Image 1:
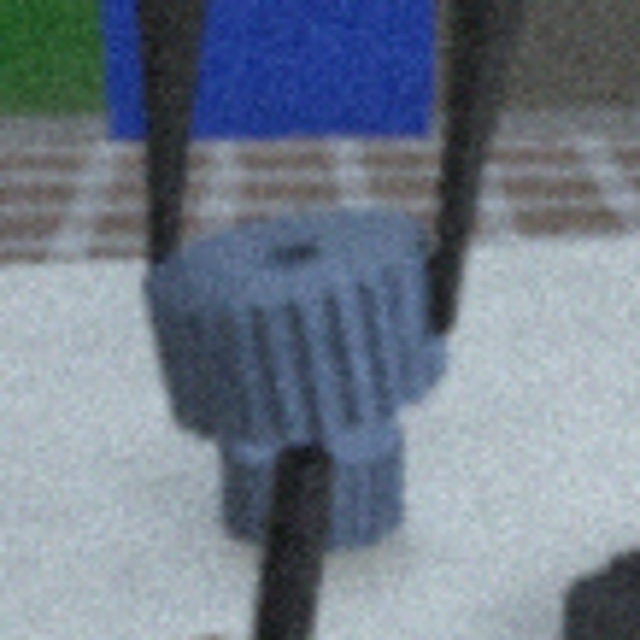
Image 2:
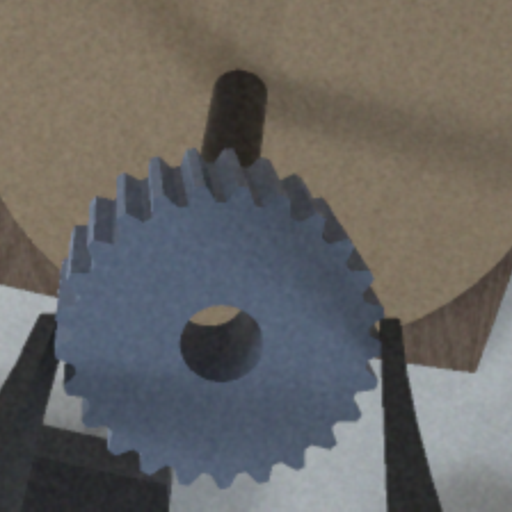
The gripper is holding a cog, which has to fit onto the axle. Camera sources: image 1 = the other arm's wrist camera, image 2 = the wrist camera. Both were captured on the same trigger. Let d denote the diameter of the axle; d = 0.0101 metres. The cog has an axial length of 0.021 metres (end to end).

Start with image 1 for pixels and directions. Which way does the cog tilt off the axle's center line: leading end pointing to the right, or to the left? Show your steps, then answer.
Leading end at (308, 387)
20 mm back along its center line: (284, 259)
If it were straight, that would be at (326, 252)
The difference has a component of 40.3 px to the left
At about 6.9 px/mm, that's 40.3 / 6.9 = 5.8 mm
Its rear end leans asin(5.8 / 20) = 17° that way, so its leading end points to the right
Answer: right
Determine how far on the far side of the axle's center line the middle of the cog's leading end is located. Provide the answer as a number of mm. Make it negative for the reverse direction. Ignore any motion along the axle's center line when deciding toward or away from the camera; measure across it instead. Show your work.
Image 1: leading end at (308, 387), axle at (307, 443)
Image 2: leading end at (209, 290), axle at (214, 264)
Let g be the gap along the axis, d the offset away from image 1's camera, and s the offset to the right in image 1
s ≈ -1.0 mm
In image 1 it looks 8.3 mm out along the axis: 0.98 g + 0.18 d = 8.3
In image 2 it looks 3.9 mm out along the axis: 0.62 g + 0.66 d + 0.43 s = 3.9
Solving: g = 8.8 mm, d = -1.7 mm
Answer: -1.7
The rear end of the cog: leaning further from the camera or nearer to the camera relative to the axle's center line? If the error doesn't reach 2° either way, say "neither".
nearer
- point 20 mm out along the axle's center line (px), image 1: (325, 311)
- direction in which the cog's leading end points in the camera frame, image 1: [0.18, 0.86, 0.48]
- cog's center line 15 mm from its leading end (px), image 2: (218, 328)
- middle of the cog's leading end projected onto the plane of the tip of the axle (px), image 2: (215, 253)
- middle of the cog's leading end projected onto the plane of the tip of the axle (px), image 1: (301, 444)
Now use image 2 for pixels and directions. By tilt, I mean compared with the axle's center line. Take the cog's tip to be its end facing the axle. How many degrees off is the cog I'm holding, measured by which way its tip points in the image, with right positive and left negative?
-7°
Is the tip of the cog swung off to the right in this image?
No.
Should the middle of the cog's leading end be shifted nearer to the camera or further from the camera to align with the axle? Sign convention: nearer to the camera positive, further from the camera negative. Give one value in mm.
-2.0
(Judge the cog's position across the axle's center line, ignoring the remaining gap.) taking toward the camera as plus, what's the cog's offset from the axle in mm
+2.0 mm
